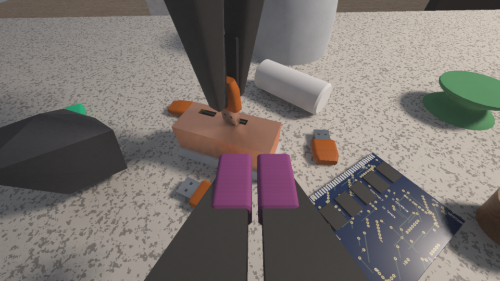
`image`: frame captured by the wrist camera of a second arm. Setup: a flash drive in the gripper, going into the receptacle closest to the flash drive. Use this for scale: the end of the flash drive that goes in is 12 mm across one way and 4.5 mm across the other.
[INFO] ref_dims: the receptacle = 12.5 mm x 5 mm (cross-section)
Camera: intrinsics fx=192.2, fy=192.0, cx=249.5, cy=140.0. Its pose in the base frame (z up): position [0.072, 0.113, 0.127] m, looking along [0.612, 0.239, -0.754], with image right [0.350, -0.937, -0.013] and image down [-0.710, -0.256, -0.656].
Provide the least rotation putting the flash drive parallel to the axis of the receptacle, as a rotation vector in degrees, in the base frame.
[3, 2, 0]
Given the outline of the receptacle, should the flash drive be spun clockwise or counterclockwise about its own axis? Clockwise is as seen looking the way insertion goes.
counterclockwise
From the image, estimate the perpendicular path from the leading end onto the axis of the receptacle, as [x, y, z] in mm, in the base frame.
[1.6, -4.2, 0.0]
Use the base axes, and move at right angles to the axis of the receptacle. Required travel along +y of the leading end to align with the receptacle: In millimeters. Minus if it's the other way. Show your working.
Move right ≈ 4.5 mm, along [0.46, -0.89, 0.00]
Move farther from the camera ≈ -0.5 mm, along [0.89, 0.46, 0.00]
y: 4.5 × -0.89 + -0.5 × 0.46 = -4.2 mm
So: -4.2
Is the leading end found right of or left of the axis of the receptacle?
left
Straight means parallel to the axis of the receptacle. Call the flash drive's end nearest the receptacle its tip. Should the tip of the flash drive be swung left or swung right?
It should be swung left.
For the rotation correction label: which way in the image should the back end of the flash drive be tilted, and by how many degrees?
Right, 4°
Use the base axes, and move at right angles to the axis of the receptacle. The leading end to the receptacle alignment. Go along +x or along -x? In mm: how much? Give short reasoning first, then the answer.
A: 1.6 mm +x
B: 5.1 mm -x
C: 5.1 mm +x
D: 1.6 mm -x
Move right ≈ 4.5 mm, along [0.46, -0.89, 0.00]
Move farther from the camera ≈ -0.5 mm, along [0.89, 0.46, 0.00]
x: 4.5 × 0.46 + -0.5 × 0.89 = 1.6 mm
So: A
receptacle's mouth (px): (238, 120)
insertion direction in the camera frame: [0.01, 0.66, 0.75]
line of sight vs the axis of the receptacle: 47 deg
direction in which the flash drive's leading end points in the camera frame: [0.08, 0.64, 0.76]
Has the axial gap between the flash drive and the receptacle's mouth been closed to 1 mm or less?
yes
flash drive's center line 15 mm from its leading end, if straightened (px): (229, 102)
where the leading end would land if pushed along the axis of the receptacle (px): (231, 120)
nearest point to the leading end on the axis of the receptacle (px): (238, 120)
